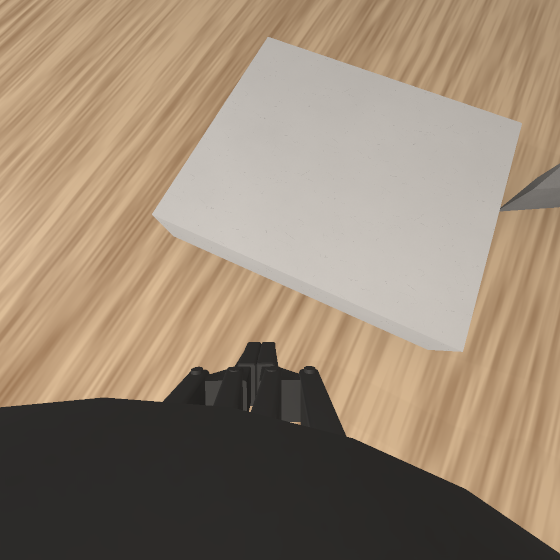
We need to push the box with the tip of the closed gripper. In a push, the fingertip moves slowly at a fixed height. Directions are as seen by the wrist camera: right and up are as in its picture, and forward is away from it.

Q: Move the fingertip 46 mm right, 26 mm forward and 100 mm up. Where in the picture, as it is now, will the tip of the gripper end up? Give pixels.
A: (331, 201)

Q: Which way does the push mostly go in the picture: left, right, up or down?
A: up

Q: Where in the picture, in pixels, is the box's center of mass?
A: (341, 181)

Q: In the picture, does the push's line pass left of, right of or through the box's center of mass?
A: Through it

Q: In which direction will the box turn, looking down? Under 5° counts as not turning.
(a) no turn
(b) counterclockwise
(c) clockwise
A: a

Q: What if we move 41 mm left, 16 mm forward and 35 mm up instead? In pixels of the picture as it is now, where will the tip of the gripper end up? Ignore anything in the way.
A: (201, 296)
